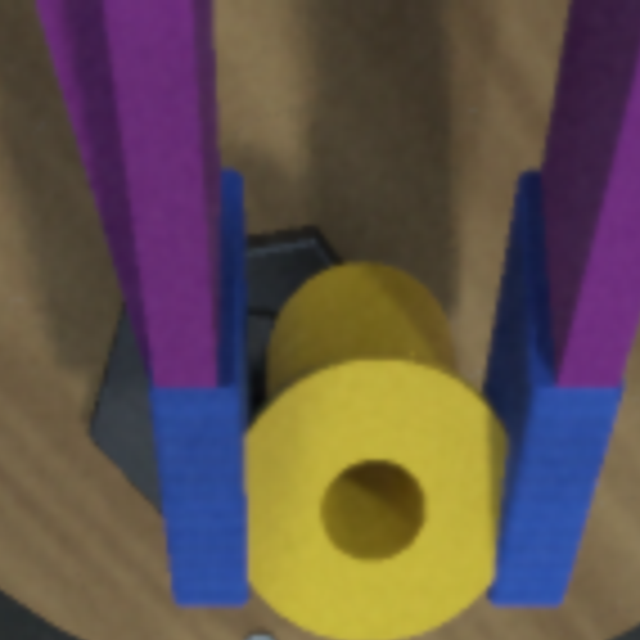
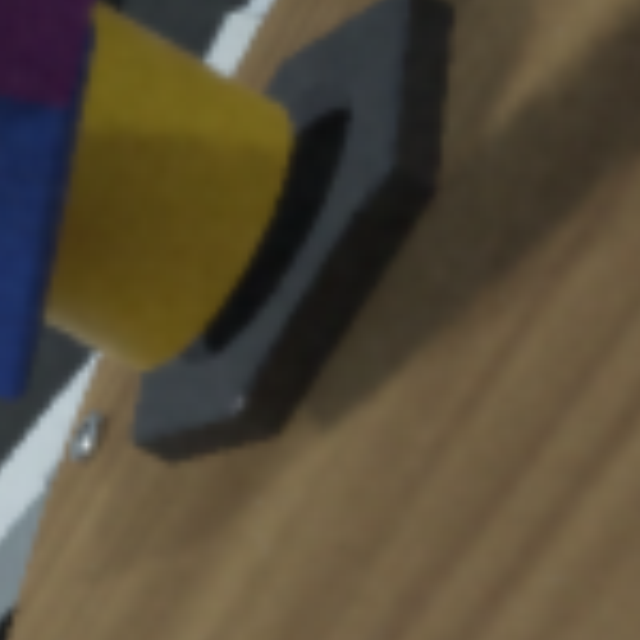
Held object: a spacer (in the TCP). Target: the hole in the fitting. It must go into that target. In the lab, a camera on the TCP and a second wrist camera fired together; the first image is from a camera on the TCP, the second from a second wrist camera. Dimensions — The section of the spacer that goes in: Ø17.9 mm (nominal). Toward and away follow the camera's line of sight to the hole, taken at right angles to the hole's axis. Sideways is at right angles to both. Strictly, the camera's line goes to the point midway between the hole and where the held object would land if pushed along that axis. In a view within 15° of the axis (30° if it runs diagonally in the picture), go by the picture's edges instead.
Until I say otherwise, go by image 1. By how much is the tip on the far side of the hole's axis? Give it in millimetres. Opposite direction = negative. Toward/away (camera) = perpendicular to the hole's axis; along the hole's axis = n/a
-8.9
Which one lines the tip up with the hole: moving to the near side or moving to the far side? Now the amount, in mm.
Far side, 8.9 mm
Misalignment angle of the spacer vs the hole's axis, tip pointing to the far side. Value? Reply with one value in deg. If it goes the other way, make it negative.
3
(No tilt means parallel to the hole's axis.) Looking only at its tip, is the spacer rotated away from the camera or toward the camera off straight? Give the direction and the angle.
Away from the camera, 3°
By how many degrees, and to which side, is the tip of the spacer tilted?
2° to the left
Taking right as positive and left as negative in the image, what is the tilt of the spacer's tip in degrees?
-2°
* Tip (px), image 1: (360,363)
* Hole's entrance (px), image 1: (252,413)
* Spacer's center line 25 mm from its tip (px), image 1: (371,484)
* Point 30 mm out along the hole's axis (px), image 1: (238,571)
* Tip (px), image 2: (202,238)
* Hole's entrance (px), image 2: (258,224)
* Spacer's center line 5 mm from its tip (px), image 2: (137,203)
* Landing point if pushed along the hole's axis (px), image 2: (298,288)
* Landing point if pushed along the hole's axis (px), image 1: (360,329)
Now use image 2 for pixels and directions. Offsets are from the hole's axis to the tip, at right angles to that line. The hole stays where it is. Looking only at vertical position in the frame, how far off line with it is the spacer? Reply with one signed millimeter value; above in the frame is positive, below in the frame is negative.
-2.4 mm
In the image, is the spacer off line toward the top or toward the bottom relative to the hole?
Toward the bottom
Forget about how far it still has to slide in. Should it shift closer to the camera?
No
